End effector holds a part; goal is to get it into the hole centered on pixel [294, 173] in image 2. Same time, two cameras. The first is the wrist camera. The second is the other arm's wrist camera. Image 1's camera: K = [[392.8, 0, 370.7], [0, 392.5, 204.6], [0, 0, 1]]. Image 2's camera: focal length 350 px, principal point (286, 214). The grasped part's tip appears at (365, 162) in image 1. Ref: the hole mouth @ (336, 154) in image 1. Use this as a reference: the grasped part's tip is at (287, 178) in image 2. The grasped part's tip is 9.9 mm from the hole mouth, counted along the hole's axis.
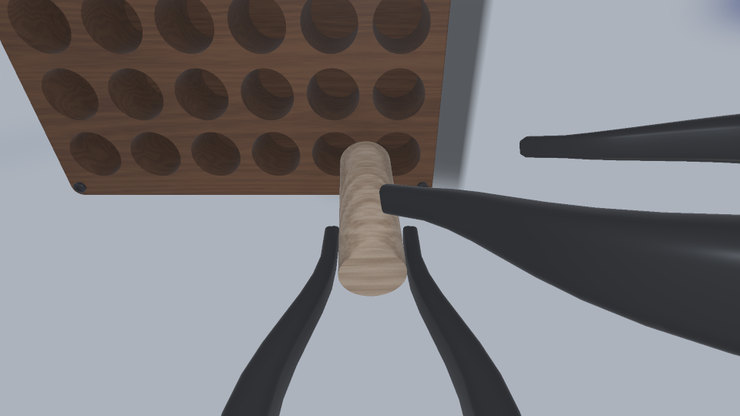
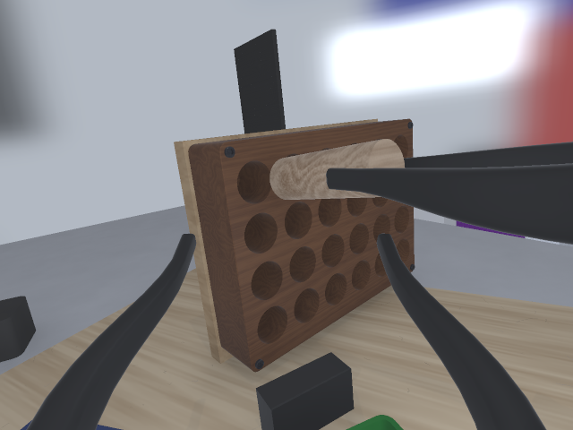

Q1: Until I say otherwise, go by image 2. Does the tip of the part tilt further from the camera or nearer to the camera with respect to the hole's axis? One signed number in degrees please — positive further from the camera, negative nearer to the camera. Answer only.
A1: 4.2
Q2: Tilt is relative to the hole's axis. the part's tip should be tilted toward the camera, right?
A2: yes
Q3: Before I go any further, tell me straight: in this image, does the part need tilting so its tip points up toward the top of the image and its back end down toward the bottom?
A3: Yes
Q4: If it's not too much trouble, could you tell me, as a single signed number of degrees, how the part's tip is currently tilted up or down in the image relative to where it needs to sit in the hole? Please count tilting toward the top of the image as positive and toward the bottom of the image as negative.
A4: -6.1°
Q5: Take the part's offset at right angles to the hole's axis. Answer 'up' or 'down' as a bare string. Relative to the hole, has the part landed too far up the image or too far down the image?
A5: down
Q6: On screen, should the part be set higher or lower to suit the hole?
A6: higher
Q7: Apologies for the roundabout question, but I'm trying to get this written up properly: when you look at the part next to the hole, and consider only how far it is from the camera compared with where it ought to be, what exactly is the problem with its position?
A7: It's too close to the camera
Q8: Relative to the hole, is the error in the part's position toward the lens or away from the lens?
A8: Toward the lens
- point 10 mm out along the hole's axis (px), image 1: (334, 163)
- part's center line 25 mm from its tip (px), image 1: (367, 194)
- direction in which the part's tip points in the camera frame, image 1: [-0.05, -0.64, 0.76]
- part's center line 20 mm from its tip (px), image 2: (309, 176)
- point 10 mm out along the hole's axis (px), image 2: (305, 174)
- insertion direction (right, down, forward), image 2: [-0.66, -0.12, 0.74]
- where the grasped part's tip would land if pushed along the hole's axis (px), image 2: (276, 178)
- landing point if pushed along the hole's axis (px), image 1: (365, 154)
